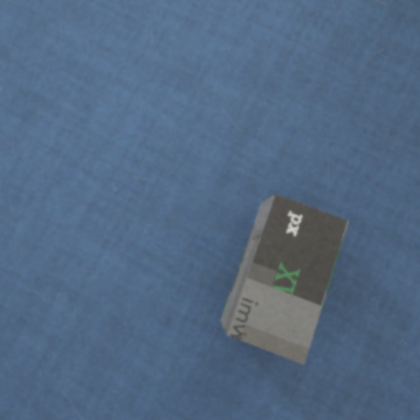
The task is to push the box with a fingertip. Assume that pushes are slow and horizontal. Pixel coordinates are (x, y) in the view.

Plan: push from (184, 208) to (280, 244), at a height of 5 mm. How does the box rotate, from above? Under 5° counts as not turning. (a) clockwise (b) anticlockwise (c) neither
a
